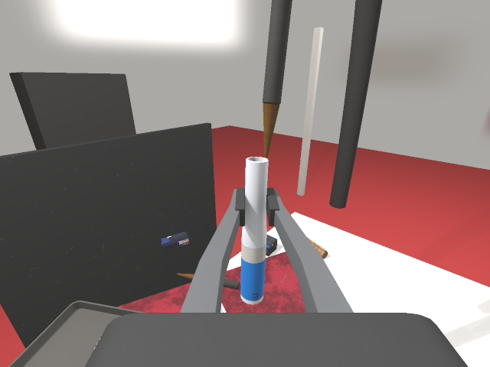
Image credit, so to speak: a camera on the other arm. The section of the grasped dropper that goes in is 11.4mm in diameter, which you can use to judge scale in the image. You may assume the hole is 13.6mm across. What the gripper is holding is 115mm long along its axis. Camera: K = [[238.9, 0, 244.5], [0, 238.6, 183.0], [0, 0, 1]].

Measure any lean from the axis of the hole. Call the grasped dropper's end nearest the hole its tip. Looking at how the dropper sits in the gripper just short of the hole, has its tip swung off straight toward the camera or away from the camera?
Its tip has swung 3° toward the camera.
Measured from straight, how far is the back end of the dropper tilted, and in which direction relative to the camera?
3°, away from the camera
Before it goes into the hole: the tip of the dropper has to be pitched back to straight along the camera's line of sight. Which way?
Away from the lens
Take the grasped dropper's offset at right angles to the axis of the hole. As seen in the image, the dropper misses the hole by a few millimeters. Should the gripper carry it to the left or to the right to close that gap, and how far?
To the left, 6 mm
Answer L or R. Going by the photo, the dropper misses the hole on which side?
R
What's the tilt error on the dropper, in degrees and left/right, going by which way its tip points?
3° left
